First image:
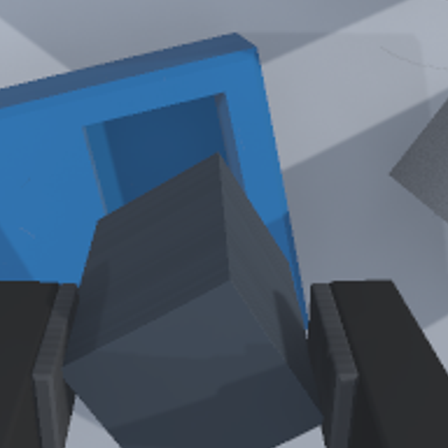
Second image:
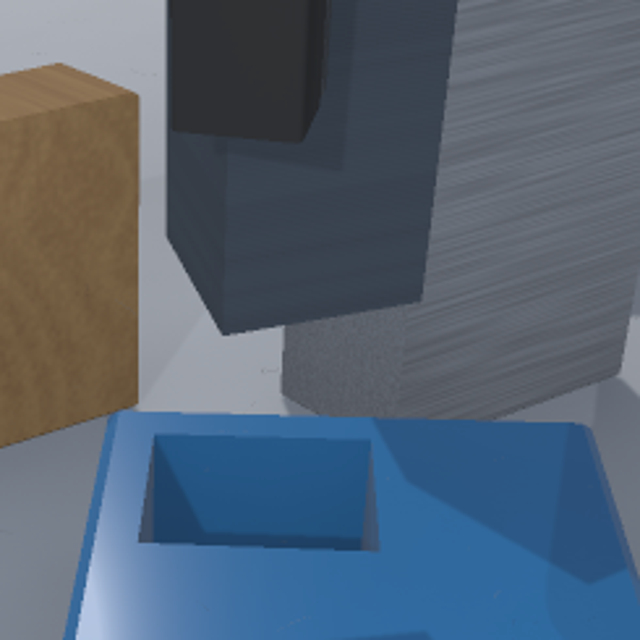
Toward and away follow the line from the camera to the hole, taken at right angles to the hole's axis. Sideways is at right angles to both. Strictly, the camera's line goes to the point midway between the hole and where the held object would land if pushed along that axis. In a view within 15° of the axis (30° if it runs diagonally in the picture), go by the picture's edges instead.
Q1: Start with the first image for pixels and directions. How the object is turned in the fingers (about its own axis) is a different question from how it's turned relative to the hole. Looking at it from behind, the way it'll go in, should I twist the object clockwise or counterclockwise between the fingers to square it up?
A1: clockwise
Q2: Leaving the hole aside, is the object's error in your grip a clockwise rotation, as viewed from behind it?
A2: No
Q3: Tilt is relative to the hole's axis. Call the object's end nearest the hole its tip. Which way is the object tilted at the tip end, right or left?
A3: Right
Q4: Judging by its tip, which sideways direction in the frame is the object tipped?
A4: Right
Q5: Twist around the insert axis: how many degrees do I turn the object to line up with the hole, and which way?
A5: 19.4°, clockwise
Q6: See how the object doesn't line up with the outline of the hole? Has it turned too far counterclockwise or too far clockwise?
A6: counterclockwise
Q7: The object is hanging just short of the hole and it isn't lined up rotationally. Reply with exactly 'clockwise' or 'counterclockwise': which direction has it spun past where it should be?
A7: counterclockwise
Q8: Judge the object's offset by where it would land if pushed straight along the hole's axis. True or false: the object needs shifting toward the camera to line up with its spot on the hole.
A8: True
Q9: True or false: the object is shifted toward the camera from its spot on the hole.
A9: False
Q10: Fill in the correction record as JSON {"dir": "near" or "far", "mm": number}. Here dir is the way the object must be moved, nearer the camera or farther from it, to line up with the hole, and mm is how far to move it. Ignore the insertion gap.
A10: {"dir": "near", "mm": 2.0}
